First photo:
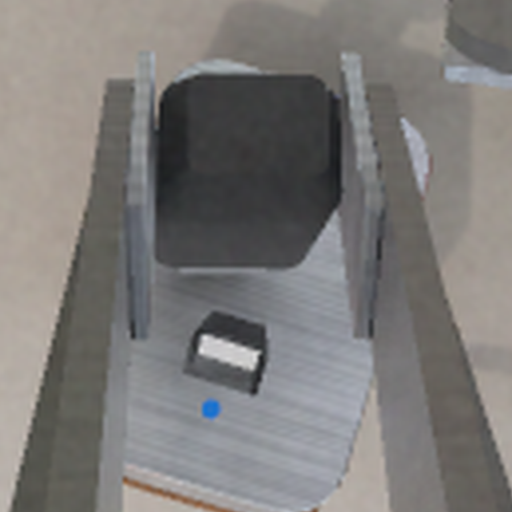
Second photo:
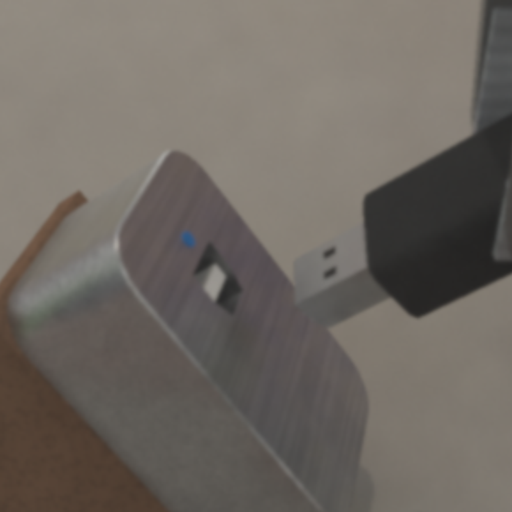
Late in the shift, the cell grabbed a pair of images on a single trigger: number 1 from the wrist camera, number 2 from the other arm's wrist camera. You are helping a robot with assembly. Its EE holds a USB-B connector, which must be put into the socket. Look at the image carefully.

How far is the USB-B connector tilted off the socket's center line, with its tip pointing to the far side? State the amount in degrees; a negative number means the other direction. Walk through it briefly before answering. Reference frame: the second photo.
If it were straight, the USB-B connector would be seen about 65° from end-on
It's seen about 65° from end-on
Its tail end leans 65 - 65 = 0°
So: 0
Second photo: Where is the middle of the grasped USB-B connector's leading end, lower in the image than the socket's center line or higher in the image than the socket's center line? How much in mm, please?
7.4 mm lower
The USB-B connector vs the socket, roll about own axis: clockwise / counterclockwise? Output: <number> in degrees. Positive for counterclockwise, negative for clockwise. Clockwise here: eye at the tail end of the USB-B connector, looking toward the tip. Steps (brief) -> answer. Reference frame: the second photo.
Across its tip, its midline runs from (293, 282) to (326, 313)
Matched to the socket, that would run from (293, 276) to (326, 318)
So it's rolled about 17° counterclockwise
So: 17
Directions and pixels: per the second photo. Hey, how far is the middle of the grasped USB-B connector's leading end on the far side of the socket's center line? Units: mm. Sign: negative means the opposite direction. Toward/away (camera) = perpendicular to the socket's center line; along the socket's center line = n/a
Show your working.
Tip at (310, 297), socket at (219, 280)
Gap along the axis ≈ 6.1 mm
Pushed straight in, it lands at (272, 317)
Its miss has a component of 29.2 px to the far side
Scale that way ≈ 3.64 px/mm
Offset = 29.2 / 3.64 = 8.0 mm
So: 8.0
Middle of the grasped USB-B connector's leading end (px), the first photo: (218, 240)
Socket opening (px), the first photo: (229, 351)
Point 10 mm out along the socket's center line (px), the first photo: (238, 335)
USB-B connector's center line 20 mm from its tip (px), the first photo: (236, 189)
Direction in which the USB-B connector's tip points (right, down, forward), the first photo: [-0.07, 0.30, 0.95]
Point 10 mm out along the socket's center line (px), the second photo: (283, 245)
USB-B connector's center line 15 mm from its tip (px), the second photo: (409, 246)
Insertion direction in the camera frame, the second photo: [-0.79, 0.40, 0.47]
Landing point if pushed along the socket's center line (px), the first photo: (214, 253)
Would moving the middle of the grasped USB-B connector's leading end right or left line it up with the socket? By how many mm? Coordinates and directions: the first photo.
1.6 mm right
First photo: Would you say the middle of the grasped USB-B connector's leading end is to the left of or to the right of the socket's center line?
Left
